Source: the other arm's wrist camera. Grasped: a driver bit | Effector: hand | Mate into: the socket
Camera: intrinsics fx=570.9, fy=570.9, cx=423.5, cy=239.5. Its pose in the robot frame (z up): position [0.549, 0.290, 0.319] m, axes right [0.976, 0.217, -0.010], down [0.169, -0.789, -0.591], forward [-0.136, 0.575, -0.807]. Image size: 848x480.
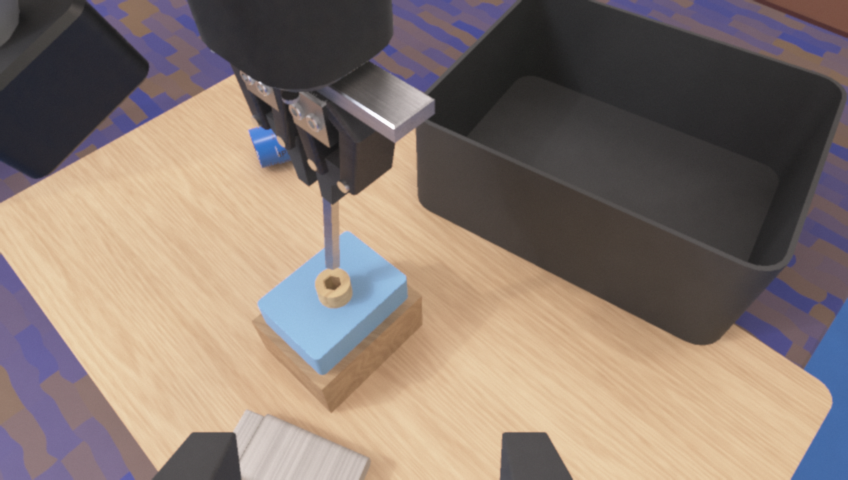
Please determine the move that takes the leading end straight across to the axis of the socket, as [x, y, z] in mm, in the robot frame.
[0.9, -5.4, 0.0]
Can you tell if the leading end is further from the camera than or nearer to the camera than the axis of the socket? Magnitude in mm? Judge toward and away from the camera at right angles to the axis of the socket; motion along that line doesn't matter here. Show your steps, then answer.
Leading end at (332, 264), socket at (332, 282)
Gap along the axis ≈ 5.9 mm
Pushed straight in, it lands at (334, 272)
Its miss has a component of 9.6 px further from the camera
Scale that way ≈ 1.84 px/mm
Offset = 9.6 / 1.84 = 5.2 mm
Answer: 5.2 mm further
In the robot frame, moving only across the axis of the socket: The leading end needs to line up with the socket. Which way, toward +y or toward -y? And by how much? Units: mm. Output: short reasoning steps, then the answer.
Move to the right ≈ -1.9 mm, along [0.87, 0.50, 0.00]
Move further from the camera ≈ -5.2 mm, along [-0.50, 0.87, 0.00]
y: -1.9 × 0.5 + -5.2 × 0.87 = -5.5 mm
Answer: 5.5 mm -y
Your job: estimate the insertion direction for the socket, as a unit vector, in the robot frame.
[0.00, 0.00, -1.00]
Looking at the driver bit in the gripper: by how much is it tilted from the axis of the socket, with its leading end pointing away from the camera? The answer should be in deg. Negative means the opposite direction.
-7
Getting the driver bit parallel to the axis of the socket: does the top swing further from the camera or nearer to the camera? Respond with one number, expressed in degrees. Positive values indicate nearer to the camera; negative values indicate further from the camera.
7
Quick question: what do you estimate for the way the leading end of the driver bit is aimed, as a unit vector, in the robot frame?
[-0.06, -0.18, -0.98]
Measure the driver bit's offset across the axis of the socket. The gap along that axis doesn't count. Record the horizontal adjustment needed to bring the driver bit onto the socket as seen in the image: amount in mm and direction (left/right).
1.9 mm left
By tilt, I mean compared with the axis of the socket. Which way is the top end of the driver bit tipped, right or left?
It's tipped right.
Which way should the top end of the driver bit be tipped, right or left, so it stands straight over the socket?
It should be tipped left.
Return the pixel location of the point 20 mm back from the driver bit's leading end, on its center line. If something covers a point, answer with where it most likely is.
(331, 232)
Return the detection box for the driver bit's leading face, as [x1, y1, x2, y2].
[326, 259, 338, 269]
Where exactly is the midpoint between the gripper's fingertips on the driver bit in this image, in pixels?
(329, 180)
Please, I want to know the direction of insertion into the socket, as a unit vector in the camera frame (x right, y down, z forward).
[0.01, 0.59, 0.81]
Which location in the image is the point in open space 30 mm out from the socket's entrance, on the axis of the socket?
(322, 243)
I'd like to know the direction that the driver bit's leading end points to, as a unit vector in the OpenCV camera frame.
[-0.09, 0.71, 0.70]
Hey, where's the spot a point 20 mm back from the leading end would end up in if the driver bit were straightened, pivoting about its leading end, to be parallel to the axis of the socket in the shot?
(325, 238)
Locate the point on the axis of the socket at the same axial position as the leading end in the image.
(330, 275)
